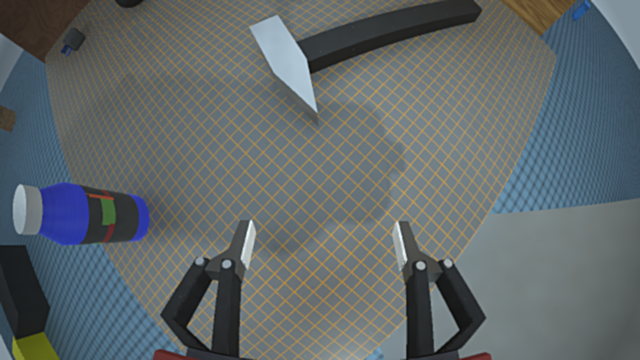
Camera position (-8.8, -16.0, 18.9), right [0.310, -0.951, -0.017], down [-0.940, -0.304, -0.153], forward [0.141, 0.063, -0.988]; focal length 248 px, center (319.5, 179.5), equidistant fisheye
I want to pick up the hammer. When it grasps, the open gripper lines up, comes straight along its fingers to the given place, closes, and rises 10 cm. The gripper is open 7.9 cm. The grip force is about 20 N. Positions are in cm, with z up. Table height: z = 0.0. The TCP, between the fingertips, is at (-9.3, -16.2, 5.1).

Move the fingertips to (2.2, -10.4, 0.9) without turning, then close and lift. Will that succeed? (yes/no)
yes
